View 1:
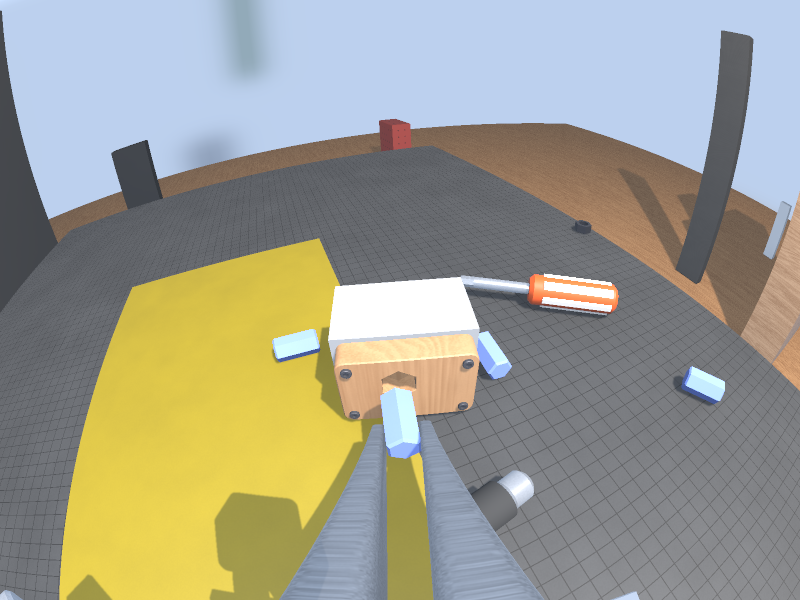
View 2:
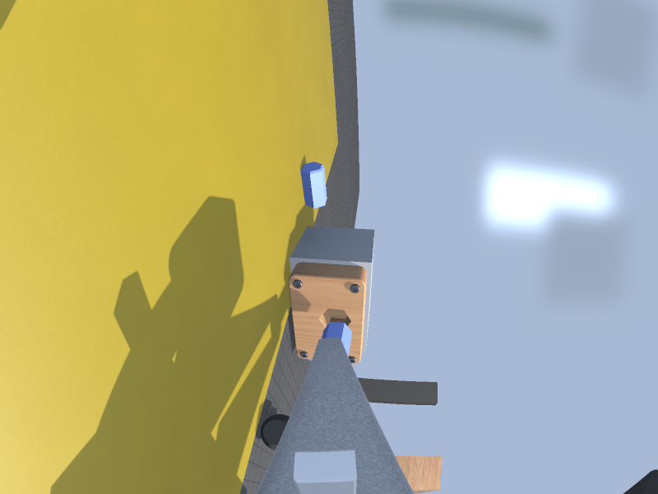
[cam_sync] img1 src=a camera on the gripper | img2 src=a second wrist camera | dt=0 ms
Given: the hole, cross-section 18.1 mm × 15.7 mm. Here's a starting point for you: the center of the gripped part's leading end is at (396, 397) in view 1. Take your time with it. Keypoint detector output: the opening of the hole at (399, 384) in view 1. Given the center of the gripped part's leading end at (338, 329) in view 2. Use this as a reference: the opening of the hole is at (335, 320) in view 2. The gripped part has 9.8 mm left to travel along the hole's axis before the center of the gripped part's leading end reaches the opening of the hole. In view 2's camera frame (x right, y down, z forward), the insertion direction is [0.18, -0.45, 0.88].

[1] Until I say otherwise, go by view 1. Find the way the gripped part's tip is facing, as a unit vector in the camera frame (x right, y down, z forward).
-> [-0.11, -0.57, 0.81]
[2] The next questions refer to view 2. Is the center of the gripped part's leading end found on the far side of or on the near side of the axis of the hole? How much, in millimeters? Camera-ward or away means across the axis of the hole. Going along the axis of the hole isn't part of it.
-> 2 mm to the near side
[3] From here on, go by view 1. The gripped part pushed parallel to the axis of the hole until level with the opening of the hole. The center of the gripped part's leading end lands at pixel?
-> (395, 380)
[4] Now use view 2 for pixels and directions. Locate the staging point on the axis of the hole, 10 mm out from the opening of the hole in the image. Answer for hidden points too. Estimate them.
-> (332, 331)
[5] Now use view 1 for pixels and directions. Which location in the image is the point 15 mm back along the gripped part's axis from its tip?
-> (400, 424)
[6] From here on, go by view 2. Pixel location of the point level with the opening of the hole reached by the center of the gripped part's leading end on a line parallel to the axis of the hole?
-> (340, 318)
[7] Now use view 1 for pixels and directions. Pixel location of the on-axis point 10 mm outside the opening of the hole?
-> (400, 401)
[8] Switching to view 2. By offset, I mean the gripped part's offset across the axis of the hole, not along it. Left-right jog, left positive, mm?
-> 3 mm
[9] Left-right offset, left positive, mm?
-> -3 mm
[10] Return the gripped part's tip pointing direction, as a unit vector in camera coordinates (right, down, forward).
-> [0.18, -0.50, 0.85]
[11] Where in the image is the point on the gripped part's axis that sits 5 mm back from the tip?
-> (336, 336)
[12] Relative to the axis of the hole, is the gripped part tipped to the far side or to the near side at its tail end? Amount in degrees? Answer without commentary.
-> 3 degrees to the far side
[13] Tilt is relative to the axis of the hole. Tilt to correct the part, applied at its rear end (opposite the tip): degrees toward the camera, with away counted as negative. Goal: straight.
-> 3°
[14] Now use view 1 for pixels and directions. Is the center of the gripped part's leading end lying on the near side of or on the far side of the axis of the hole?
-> Near side
